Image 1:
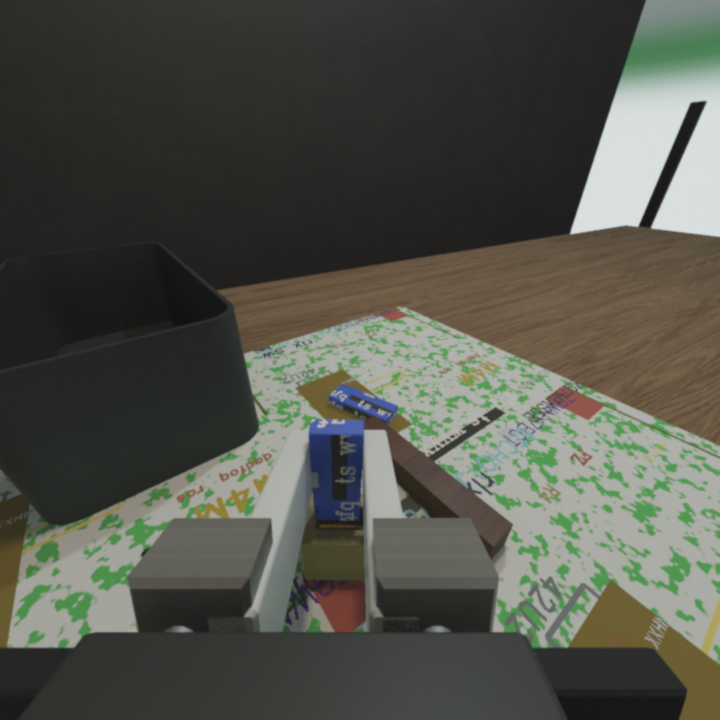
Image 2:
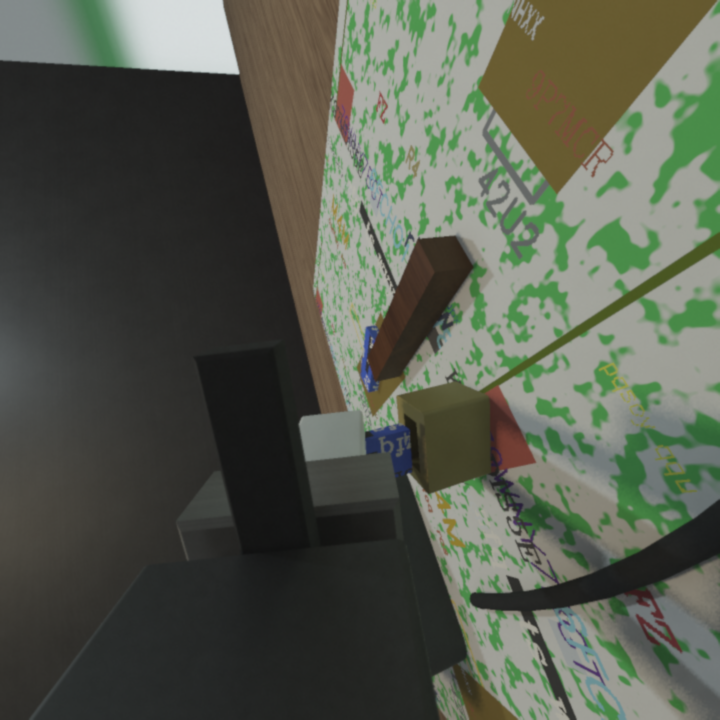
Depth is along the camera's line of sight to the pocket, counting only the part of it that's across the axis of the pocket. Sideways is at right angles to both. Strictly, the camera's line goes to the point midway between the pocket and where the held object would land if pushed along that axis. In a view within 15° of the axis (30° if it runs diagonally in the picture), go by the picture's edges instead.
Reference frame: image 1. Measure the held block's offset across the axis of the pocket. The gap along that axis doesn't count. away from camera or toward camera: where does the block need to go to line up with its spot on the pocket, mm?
toward camera, 1.2 mm
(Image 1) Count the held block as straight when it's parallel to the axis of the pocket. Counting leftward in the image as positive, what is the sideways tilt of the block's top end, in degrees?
-2°
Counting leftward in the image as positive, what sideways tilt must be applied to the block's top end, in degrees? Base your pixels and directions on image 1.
2°
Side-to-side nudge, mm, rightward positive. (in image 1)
1.7 mm
